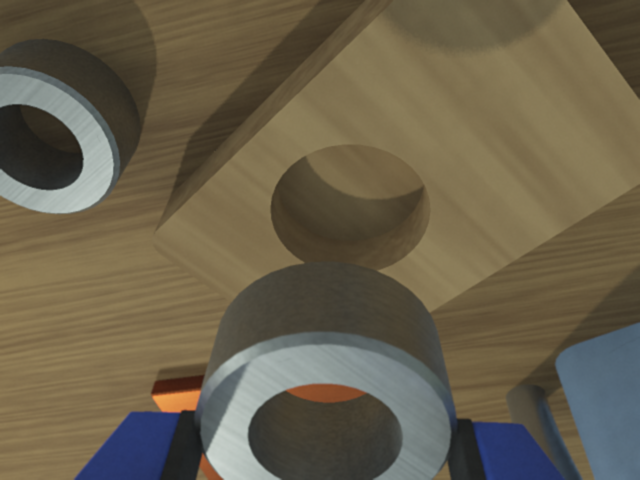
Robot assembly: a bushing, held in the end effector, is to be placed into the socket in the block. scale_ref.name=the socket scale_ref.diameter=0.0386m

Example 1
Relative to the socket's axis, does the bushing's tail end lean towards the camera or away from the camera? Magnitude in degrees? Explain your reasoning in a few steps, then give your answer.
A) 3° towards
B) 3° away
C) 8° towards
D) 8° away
If it were straight, the bushing would be seen about 50° from end-on
It's seen about 42° from end-on
Its tail end leans 50 - 42 = 8° towards the camera, so its leading end points away from the camera
Final answer: C

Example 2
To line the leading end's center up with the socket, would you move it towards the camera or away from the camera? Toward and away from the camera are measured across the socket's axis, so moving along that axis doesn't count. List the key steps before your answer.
Leading end at (327, 355), socket at (349, 214)
Gap along the axis ≈ 48.6 mm
Pushed straight in, it lands at (334, 196)
Its miss has a component of 18.4 px towards the camera
Scale that way ≈ 3.43 px/mm
Offset = 18.4 / 3.43 = 5.4 mm
Final answer: away

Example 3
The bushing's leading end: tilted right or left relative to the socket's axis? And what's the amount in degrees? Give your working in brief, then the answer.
Leading end at (327, 355)
10 mm back along its center line: (326, 399)
If it were straight, that would be at (324, 404)
The difference has a component of 1.0 px right
At about 6.4 px/mm, that's 1.0 / 6.4 = 0.2 mm
Its tail end leans asin(0.2 / 10) = 1° that way, so its leading end points left
Final answer: 1° left
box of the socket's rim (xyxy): [270, 144, 430, 274]
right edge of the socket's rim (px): (429, 216)
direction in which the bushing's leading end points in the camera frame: [0.03, -0.51, 0.86]
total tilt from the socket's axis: 8°
